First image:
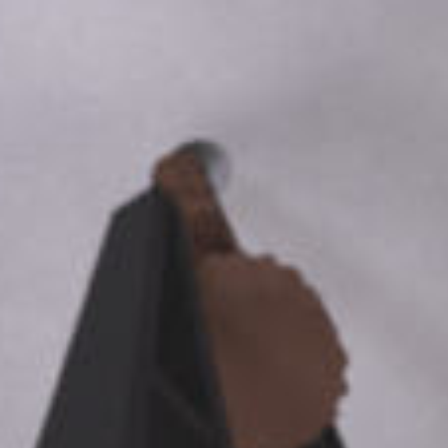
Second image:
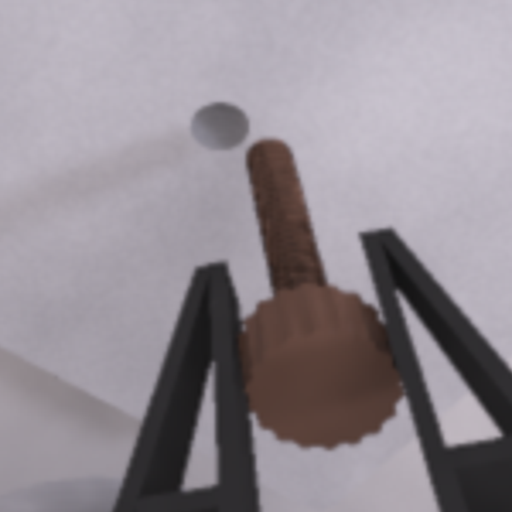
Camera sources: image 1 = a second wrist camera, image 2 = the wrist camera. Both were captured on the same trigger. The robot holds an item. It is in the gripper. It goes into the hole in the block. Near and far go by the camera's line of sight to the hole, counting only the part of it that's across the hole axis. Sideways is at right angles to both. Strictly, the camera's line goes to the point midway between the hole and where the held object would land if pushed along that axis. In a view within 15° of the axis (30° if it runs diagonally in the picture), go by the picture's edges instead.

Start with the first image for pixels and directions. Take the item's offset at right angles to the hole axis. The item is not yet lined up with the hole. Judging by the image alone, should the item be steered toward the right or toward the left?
Toward the right

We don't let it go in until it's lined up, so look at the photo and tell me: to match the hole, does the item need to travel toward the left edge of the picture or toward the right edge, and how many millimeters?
Toward the right edge, 1.9 mm

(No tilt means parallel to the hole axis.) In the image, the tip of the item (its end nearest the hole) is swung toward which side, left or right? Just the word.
right

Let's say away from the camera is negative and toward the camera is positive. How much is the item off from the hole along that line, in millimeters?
+4.4 mm

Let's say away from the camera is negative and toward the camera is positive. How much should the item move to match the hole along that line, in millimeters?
-4.4 mm

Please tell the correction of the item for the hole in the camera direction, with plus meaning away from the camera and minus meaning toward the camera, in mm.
+4.4 mm
